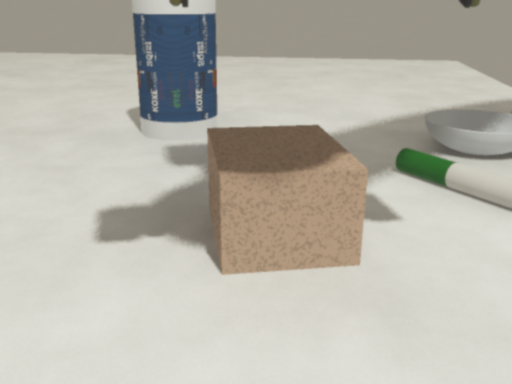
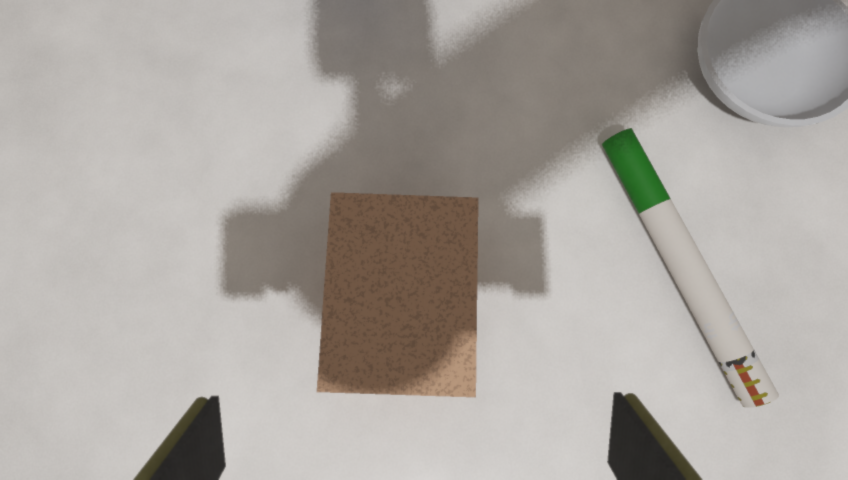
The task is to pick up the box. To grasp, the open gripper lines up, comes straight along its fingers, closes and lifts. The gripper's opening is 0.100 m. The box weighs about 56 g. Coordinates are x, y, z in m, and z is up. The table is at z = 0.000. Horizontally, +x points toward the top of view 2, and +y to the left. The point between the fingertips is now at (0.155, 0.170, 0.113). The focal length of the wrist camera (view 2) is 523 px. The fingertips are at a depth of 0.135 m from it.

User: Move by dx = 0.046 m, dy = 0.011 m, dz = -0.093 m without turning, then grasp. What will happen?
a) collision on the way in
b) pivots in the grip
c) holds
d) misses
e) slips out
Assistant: c
